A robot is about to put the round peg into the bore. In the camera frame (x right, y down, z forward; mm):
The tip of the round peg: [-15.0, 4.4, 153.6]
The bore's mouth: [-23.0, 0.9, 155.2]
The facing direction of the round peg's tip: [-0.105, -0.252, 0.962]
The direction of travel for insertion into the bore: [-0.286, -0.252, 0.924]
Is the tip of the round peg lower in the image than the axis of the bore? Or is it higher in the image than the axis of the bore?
Lower

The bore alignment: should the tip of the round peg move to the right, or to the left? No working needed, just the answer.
Left

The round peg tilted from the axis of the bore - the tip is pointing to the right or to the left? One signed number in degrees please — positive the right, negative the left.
11
